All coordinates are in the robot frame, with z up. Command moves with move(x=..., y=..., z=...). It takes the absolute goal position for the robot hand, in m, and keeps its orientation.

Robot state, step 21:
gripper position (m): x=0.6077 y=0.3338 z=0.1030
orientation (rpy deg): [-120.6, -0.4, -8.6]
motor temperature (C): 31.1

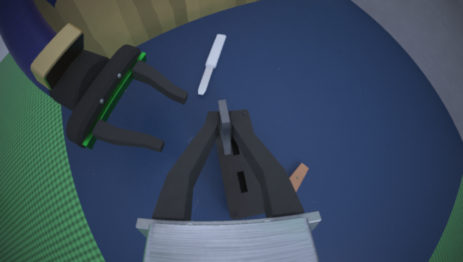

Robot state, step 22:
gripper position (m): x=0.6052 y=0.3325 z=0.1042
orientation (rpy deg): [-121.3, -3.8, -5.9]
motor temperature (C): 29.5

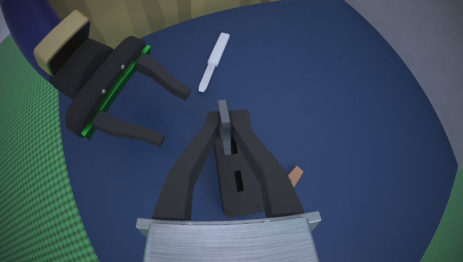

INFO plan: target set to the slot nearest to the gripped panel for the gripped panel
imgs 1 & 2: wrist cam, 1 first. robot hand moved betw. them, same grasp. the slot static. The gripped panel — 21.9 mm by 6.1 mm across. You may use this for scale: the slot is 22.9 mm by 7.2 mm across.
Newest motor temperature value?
29.5 C
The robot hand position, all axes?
x=0.6052 y=0.3325 z=0.1042
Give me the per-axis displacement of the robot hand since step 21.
x=-0.0025 y=-0.0013 z=0.0012
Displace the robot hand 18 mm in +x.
move(x=0.6232, y=0.3325, z=0.1042)
